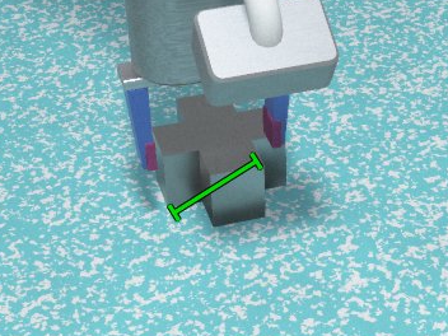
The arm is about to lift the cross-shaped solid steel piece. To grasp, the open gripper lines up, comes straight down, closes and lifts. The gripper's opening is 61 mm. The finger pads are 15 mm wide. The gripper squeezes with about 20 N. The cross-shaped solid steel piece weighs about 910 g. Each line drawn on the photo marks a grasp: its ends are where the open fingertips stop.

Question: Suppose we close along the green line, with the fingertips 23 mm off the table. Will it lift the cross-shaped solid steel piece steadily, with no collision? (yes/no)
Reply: no
